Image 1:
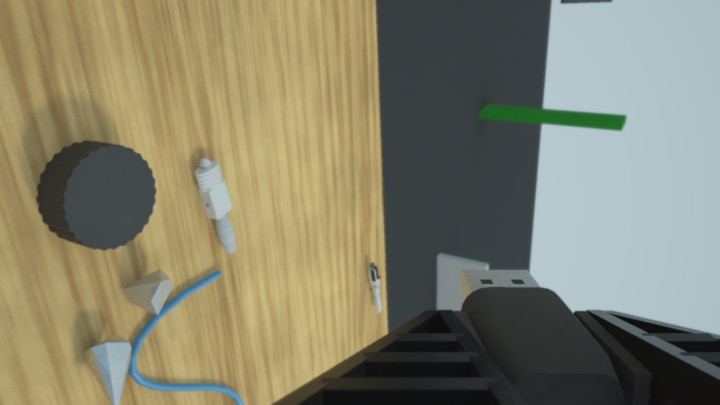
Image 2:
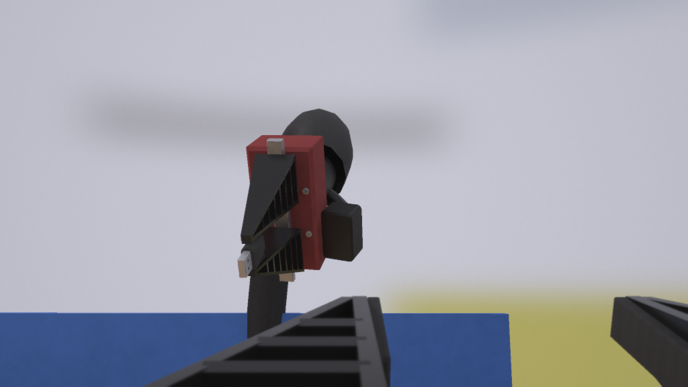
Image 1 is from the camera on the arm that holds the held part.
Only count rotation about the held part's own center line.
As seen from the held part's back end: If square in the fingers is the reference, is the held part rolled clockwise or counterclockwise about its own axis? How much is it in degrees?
0°
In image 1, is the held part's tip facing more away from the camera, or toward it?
away
